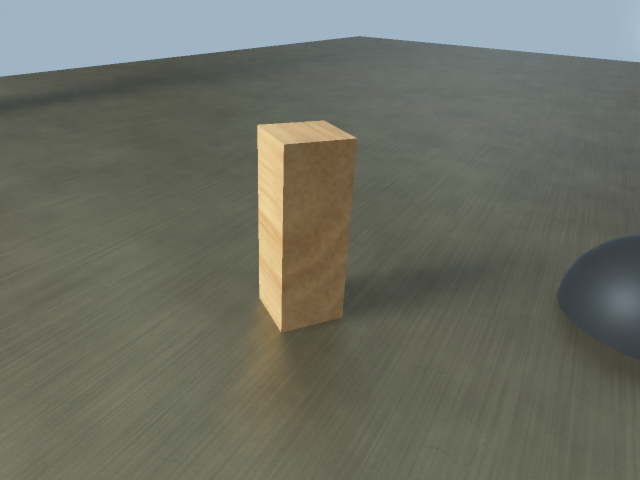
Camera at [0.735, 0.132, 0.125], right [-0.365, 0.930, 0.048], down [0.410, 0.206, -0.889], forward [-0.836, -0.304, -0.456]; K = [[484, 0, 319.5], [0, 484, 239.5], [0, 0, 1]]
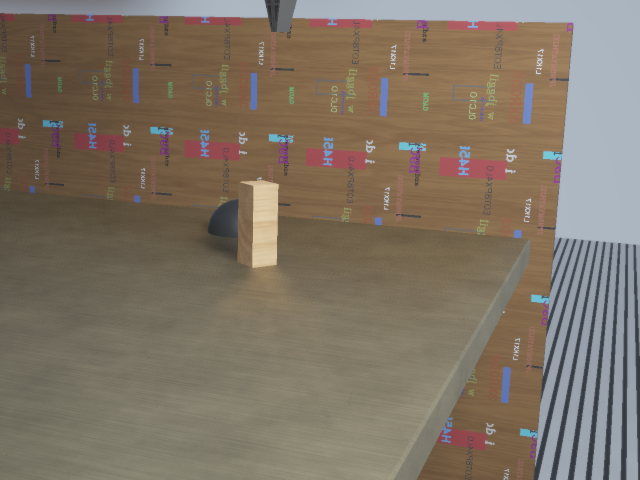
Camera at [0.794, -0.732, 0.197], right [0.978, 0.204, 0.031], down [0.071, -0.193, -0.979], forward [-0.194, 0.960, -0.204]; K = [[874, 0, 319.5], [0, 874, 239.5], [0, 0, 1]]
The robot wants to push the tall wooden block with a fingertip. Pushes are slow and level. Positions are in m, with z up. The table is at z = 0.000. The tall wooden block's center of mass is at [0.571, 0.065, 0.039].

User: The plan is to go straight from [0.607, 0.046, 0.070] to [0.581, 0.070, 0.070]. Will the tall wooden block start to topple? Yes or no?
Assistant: Yes
